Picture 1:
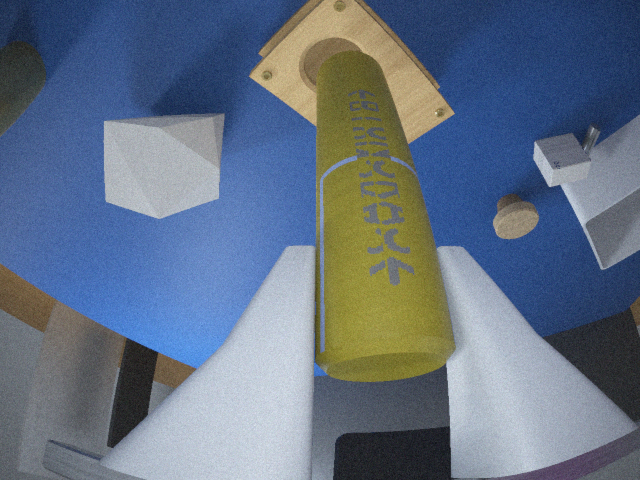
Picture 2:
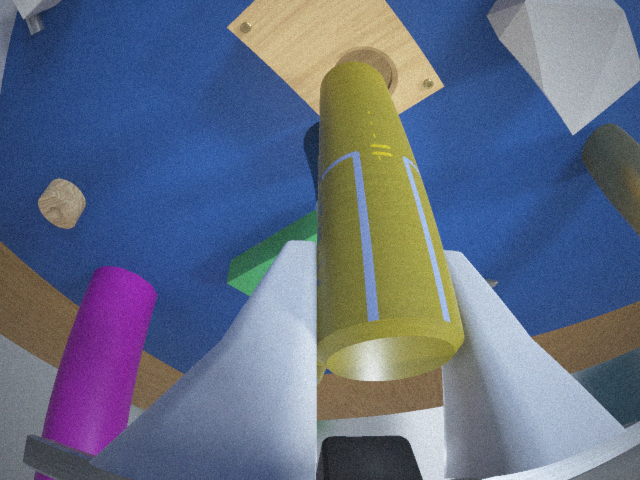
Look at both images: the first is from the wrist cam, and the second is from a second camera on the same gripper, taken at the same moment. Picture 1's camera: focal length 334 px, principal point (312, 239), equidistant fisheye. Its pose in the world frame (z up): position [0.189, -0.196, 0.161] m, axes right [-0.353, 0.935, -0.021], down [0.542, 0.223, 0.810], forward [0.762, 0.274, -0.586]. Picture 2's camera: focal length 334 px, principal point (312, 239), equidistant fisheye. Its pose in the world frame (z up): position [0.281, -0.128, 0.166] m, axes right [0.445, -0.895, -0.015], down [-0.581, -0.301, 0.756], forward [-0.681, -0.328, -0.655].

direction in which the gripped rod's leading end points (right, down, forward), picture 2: [0.02, -0.76, 0.66]
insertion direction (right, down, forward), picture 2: [0.01, -0.76, 0.65]
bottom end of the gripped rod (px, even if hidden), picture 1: (350, 78)
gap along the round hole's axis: 11.8 mm
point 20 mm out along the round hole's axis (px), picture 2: (369, 98)
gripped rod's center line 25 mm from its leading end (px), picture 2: (358, 120)
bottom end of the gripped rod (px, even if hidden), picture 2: (352, 90)
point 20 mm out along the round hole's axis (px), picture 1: (337, 90)
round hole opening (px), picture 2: (363, 79)
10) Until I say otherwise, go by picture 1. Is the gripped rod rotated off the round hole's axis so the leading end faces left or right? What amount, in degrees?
1° left
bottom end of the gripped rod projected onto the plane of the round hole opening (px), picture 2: (350, 79)
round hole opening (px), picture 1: (335, 67)
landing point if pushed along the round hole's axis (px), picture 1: (348, 66)
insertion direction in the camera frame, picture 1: [0.02, -0.81, 0.59]
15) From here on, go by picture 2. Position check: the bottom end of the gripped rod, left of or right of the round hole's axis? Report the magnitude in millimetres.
5.1 mm left
